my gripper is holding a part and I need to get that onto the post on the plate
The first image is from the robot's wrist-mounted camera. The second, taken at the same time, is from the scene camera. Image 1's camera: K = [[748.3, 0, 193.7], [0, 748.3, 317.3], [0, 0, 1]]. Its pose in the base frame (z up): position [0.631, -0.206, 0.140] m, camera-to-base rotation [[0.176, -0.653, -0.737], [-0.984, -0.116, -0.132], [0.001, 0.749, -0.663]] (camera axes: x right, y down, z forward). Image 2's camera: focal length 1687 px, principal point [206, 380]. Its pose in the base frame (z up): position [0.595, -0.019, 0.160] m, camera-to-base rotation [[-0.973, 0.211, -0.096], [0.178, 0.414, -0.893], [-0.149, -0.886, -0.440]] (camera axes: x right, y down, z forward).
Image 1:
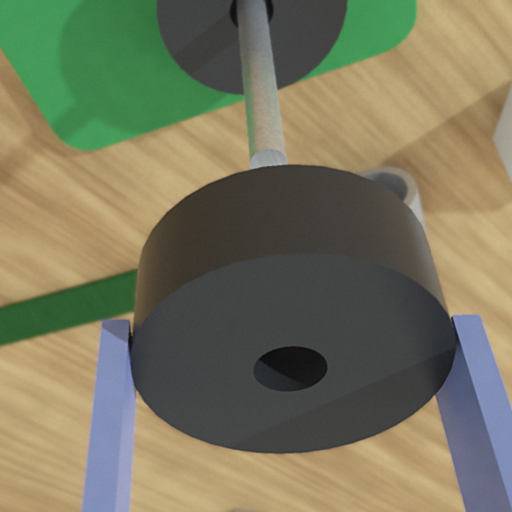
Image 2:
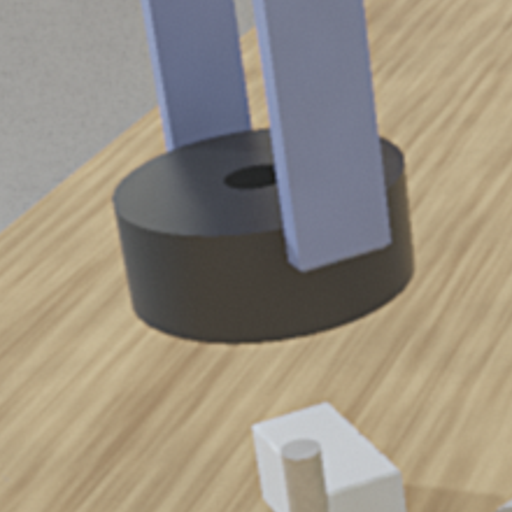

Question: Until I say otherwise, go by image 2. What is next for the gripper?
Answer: It's lined up and straight, so guide it straight on.
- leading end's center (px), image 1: [281, 280]
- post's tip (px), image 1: [268, 164]
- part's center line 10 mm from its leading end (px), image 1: [287, 336]
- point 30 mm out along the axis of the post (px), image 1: [283, 299]
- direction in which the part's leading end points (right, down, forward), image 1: [0.01, -0.75, 0.66]
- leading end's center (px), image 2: [272, 281]
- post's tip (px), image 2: [300, 448]
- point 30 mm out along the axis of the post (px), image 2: [273, 259]
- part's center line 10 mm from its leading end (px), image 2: [262, 214]
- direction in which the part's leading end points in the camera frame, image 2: [0.15, 0.88, 0.45]
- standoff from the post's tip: 27.0 mm
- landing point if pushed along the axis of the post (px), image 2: [296, 450]
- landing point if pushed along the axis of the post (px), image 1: [268, 160]
